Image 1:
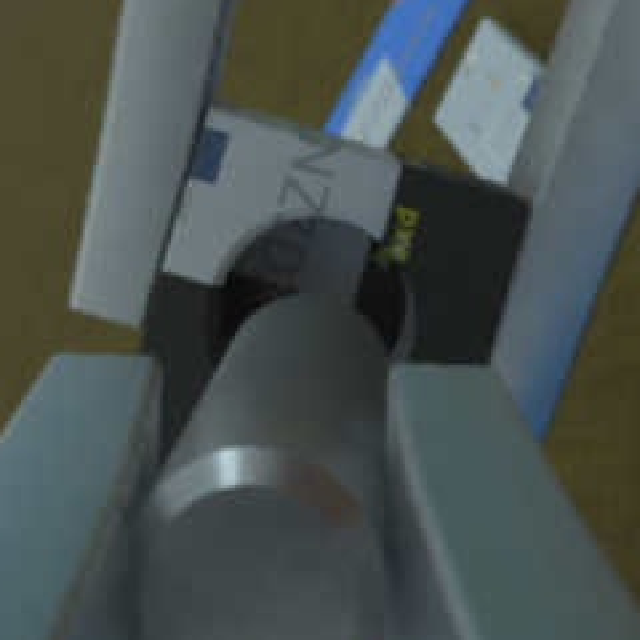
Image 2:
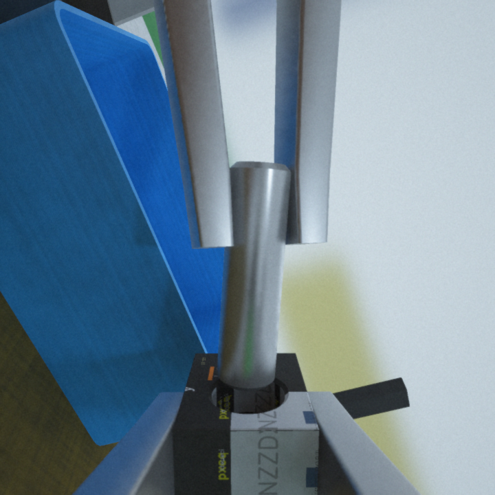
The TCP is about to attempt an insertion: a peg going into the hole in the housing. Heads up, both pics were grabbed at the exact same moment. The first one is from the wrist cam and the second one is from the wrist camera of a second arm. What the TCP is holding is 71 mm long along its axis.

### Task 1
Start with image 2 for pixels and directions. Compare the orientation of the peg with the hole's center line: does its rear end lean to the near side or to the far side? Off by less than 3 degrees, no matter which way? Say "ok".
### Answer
ok
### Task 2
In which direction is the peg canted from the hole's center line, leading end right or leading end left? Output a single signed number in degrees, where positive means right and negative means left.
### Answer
-4
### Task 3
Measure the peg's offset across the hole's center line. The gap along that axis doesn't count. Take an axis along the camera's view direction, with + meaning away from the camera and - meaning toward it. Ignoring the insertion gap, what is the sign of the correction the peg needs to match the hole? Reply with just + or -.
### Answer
-
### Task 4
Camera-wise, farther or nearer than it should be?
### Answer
Farther
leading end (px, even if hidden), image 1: (308, 378)
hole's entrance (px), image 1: (315, 321)
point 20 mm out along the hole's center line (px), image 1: (319, 356)
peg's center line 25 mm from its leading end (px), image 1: (293, 433)
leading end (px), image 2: (245, 379)
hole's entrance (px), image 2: (248, 391)
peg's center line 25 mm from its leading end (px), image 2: (250, 307)
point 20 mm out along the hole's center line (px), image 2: (248, 331)
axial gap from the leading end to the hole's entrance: 0.7 mm
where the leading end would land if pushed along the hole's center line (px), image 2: (245, 381)
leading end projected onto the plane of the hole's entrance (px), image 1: (308, 377)
